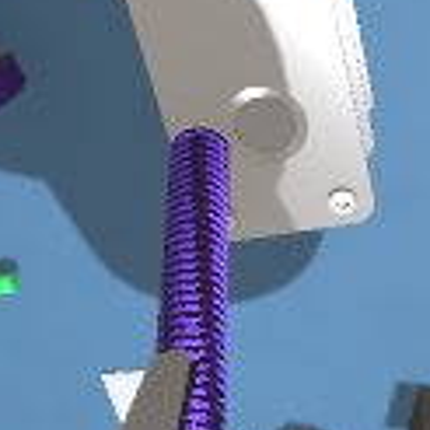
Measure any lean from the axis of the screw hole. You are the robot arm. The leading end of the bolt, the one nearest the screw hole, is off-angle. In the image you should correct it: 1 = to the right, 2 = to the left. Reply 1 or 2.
1
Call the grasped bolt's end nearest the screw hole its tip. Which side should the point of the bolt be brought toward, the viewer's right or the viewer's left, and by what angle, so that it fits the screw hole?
The viewer's right, 8.6°
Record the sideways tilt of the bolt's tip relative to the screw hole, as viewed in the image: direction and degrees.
Left, 8.6°
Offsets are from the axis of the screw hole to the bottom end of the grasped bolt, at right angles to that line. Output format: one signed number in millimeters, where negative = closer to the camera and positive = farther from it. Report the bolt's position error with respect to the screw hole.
3
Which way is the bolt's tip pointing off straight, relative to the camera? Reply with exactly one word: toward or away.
toward
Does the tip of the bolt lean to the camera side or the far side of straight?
It leans to the camera side, by 12.7°.
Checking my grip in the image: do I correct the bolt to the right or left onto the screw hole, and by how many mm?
Right, 10 mm
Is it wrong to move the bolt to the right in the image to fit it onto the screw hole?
No
